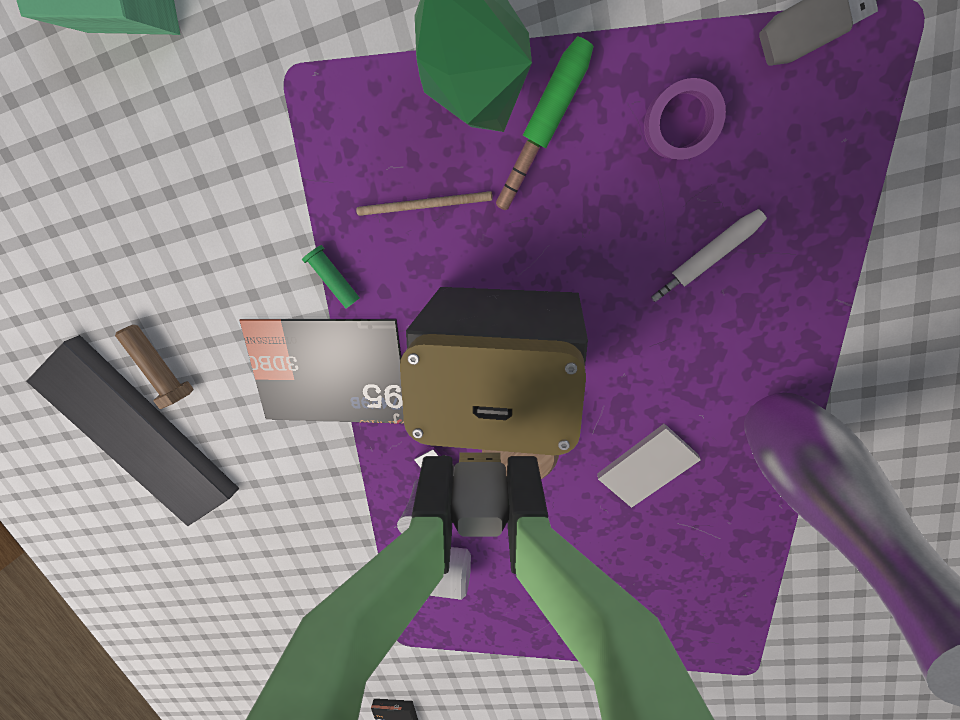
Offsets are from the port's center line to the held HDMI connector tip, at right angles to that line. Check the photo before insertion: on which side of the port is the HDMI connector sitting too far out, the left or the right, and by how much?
The left, 0.9 mm
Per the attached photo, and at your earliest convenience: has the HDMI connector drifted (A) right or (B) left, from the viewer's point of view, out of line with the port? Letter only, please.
B
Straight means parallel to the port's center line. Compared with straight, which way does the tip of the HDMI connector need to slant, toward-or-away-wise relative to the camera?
Toward the camera
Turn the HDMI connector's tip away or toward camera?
toward
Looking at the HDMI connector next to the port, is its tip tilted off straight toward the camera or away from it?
Its tip is tilted off away from the camera.
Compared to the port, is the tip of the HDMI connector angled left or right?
Left.
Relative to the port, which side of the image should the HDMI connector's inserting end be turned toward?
Right
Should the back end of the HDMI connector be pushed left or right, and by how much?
Left, 7°
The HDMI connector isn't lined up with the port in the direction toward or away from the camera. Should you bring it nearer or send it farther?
Nearer
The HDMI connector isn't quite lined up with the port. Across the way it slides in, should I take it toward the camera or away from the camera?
toward
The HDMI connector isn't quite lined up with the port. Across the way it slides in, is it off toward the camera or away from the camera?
away
